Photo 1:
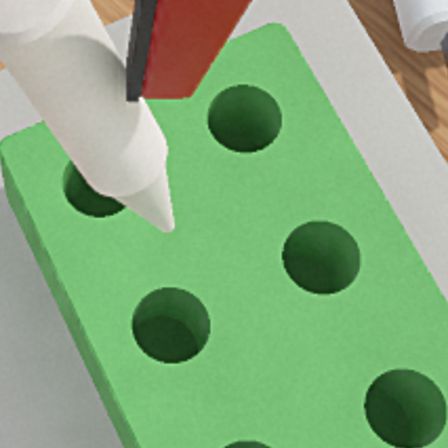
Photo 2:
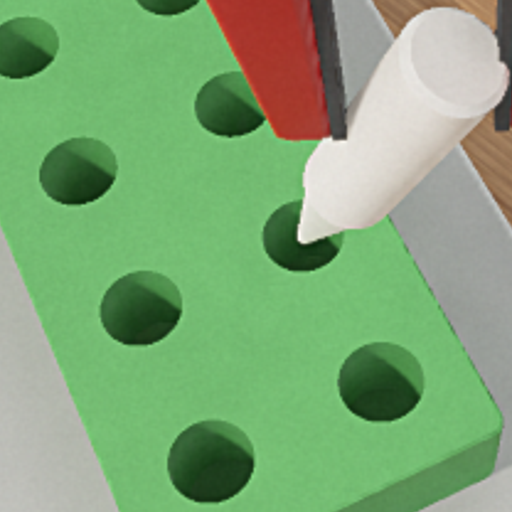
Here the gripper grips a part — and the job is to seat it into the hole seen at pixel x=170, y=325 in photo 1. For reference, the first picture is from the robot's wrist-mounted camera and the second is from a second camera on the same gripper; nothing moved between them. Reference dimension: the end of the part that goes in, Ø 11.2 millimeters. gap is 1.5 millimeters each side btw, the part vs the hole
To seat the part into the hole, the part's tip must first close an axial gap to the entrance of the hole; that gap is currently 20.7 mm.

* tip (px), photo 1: [167, 226]
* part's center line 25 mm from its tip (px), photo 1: [119, 149]
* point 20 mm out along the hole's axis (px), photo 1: [181, 295]
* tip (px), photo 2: [304, 236]
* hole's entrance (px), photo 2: [303, 235]
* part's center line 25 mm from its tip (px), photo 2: [355, 177]
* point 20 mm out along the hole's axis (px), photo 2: [292, 175]
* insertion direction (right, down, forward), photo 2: [0.06, 0.38, 0.92]
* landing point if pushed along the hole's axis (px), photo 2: [314, 294]
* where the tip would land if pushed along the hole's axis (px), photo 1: [158, 264]
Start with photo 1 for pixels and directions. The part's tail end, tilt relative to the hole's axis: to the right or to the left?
left
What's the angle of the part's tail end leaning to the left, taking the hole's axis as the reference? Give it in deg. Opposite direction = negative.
+22.4
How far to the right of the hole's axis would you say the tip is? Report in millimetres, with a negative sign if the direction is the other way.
-5.1
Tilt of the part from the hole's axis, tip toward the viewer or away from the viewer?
toward
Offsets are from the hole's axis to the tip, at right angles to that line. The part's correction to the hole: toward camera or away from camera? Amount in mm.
Toward camera, 10.5 mm.
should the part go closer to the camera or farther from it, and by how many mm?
closer to the camera, 10.5 mm
